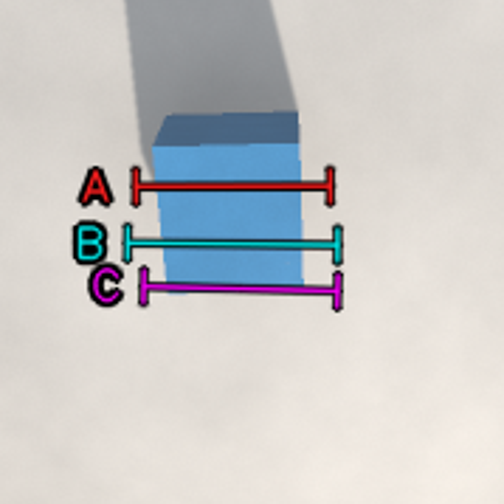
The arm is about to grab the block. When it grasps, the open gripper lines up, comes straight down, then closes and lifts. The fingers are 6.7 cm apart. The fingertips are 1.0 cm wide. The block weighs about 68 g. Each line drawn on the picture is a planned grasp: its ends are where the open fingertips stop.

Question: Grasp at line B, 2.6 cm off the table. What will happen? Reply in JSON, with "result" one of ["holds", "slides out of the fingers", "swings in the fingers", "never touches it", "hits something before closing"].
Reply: {"result": "holds"}
